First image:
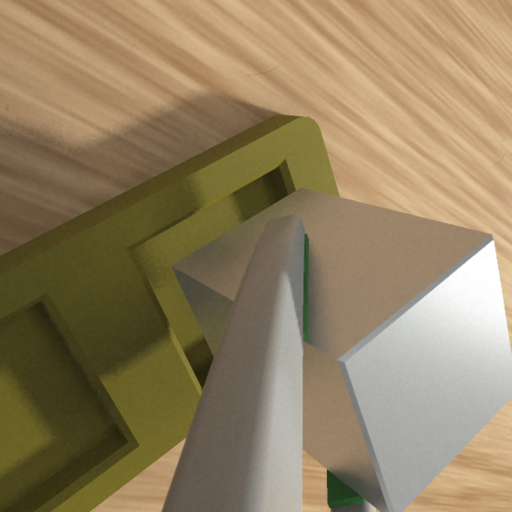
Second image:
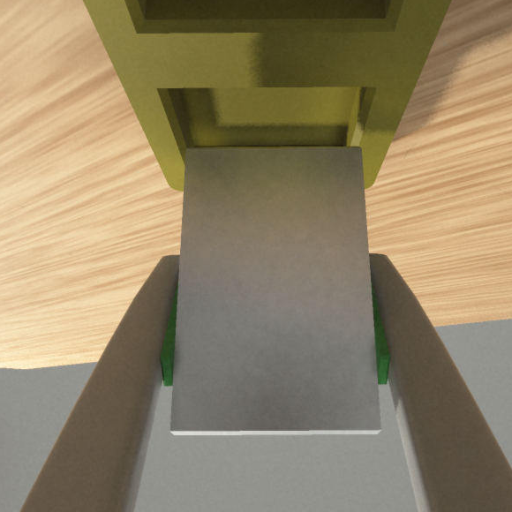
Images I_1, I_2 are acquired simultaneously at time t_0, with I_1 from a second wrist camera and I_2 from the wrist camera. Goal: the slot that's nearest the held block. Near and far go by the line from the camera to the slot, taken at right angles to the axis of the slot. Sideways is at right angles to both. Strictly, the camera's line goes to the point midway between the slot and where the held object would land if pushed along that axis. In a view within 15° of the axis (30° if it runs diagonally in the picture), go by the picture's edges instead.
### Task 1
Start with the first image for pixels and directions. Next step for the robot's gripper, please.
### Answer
It's lined up and straight, so slide it straight in.

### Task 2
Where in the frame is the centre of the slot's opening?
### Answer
(243, 279)

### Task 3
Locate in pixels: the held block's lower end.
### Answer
(264, 288)

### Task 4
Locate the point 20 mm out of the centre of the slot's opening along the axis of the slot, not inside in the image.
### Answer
(280, 297)

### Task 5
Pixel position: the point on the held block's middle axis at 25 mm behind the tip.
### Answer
(316, 315)

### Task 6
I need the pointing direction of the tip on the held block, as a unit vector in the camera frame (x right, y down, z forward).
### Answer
[-0.62, -0.22, 0.76]

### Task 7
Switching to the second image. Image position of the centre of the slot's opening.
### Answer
(268, 137)

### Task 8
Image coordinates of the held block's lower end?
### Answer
(273, 179)

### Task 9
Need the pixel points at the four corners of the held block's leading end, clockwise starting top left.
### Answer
(189, 147), (357, 146), (339, 204), (208, 205)

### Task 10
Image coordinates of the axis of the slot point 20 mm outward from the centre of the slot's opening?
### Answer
(268, 199)

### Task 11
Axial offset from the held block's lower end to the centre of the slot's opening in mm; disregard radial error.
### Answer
14 mm

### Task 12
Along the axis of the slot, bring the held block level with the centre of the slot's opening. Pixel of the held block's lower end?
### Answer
(273, 136)

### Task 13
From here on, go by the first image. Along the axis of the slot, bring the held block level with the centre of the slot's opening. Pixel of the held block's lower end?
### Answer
(239, 276)
